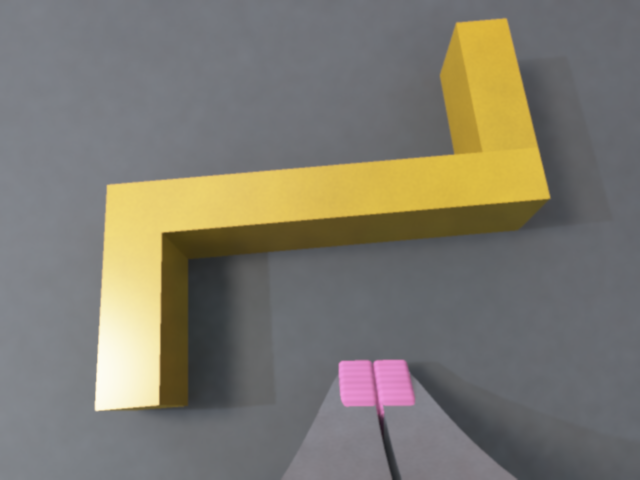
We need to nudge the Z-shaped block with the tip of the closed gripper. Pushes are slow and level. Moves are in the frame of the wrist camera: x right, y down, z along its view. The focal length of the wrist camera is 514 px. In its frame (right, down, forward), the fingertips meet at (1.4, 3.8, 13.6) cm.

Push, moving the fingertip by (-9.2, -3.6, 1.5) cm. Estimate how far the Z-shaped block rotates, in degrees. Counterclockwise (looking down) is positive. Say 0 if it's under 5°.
-31
